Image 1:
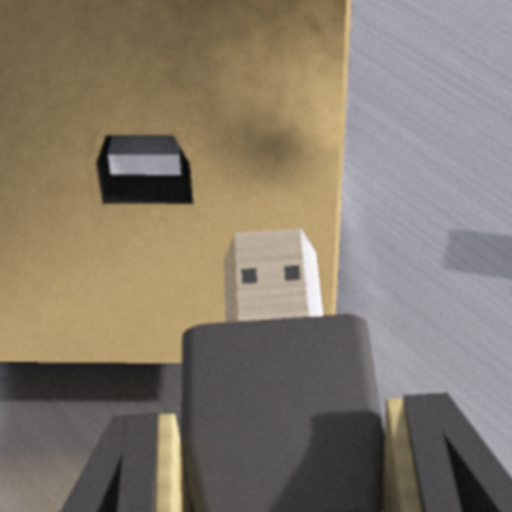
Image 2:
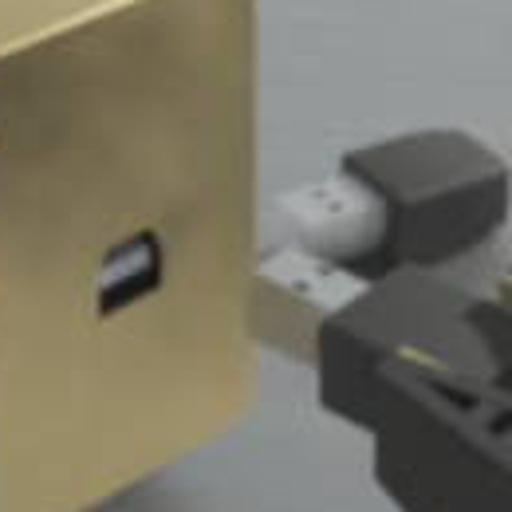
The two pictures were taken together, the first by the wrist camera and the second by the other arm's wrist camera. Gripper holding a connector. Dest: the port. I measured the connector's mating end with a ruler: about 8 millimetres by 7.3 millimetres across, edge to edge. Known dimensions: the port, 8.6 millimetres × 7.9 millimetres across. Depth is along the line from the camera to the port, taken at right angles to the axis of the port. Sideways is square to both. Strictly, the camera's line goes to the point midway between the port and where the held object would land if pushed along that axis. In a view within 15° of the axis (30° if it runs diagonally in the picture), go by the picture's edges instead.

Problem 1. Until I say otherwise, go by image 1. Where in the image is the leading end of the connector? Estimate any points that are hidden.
(269, 260)

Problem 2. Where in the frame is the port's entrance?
(143, 170)

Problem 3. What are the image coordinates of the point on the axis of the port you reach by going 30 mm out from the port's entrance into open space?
(102, 428)

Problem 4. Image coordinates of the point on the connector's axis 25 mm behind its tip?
(286, 494)

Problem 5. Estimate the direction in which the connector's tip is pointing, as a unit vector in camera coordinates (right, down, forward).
[-0.05, -0.74, 0.68]

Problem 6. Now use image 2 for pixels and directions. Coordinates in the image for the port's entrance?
(129, 270)

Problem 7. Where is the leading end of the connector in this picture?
(270, 287)

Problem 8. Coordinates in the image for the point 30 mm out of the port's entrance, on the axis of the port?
(347, 399)

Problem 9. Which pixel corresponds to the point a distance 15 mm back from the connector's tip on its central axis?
(386, 344)

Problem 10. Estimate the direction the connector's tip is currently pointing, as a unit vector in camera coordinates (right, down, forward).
[-0.73, -0.31, 0.61]

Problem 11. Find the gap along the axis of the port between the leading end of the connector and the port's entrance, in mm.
8.4 mm

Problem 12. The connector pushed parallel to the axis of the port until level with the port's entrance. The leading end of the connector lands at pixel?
(213, 255)

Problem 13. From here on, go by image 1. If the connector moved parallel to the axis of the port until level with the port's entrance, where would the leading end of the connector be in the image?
(271, 199)

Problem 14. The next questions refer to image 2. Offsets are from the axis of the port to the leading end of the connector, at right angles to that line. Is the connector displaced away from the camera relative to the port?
Yes

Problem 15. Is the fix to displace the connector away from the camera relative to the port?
No

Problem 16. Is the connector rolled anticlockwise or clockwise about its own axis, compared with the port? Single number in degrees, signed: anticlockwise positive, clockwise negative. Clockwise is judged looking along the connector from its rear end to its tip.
2

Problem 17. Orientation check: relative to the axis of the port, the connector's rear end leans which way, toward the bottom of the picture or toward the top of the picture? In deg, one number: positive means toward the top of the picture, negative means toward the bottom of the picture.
3

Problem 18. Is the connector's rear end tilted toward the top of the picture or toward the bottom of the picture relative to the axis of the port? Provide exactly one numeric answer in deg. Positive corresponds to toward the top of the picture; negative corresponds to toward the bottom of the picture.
3

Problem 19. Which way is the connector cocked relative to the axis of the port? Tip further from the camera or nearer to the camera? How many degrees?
Nearer, 3°

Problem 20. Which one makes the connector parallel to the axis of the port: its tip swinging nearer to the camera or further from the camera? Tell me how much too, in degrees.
Further, 3°

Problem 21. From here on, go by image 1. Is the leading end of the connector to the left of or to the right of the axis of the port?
Right

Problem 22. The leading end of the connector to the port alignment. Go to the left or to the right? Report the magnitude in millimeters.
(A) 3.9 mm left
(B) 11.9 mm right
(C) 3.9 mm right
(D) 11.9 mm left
D
